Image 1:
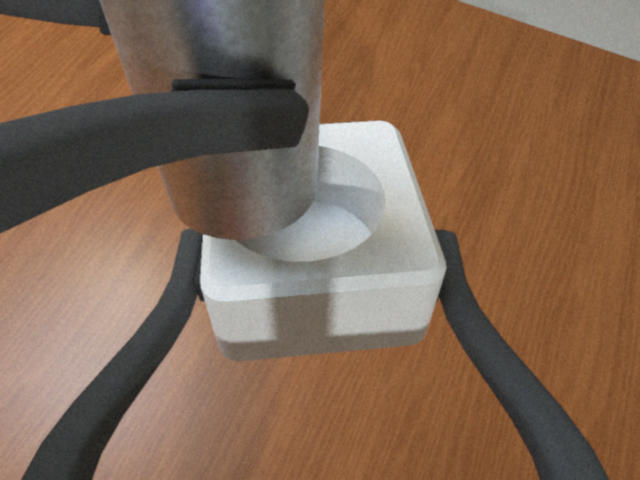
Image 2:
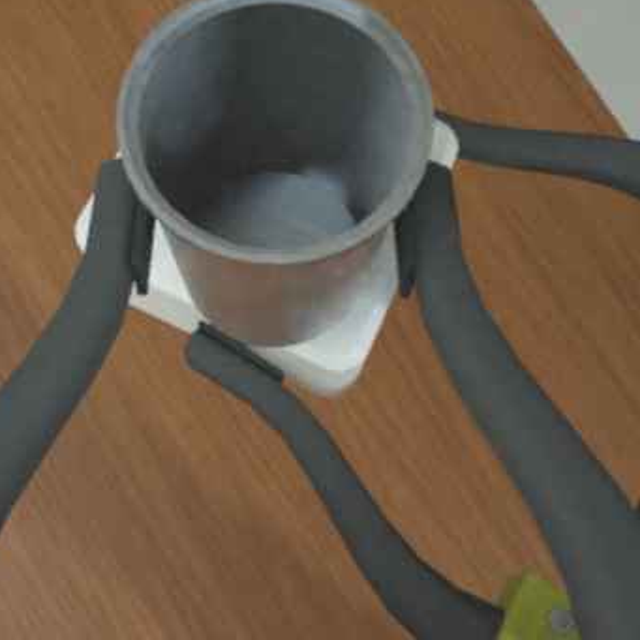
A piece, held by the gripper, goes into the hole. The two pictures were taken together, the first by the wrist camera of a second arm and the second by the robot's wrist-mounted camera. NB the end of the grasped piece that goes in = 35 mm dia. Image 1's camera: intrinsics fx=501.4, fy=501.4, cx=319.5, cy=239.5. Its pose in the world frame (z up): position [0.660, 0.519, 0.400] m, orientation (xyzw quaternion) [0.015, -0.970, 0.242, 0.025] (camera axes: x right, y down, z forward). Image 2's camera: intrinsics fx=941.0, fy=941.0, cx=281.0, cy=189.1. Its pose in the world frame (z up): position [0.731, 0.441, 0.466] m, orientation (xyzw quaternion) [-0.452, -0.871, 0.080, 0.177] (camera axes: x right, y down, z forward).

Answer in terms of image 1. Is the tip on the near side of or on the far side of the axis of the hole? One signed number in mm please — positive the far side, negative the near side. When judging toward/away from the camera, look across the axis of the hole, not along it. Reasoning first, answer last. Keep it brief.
Image 1: tip at (243, 185), hole at (301, 196)
Image 2: tip at (274, 255), hole at (271, 200)
Let g be the gap along the axis, d the offset away from image 1's camera, and s the offset to the right in image 1
s ≈ -14.2 mm
In image 1 it looks 3.1 mm out along the axis: 0.73 g + 0.69 d + 0.05 s = 3.1
In image 2 it looks 0.6 mm across the axis (right is positive): -0.9 d + 0.43 s = 0.6
Solving: g = 12.3 mm, d = -7.5 mm
Final answer: -7.5
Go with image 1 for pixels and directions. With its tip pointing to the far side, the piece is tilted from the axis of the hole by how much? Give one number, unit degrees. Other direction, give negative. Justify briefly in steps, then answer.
If it were straight, the piece would be seen about 48° from end-on
It's seen about 48° from end-on
Its tail end leans 48 - 48 = 0°
Final answer: 0
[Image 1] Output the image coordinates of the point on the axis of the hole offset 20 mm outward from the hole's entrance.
(299, 135)
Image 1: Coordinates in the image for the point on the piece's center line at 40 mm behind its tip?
(219, 19)
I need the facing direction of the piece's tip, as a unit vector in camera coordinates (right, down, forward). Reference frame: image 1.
[-0.01, 0.66, 0.75]
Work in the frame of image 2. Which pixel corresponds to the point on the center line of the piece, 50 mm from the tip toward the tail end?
(275, 139)
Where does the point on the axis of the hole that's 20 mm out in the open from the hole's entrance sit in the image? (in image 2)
(271, 159)
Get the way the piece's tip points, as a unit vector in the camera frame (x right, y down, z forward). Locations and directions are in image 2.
[-0.01, 0.39, 0.92]
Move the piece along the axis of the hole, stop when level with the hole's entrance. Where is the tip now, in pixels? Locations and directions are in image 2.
(274, 274)
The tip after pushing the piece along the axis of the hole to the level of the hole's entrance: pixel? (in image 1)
(249, 220)
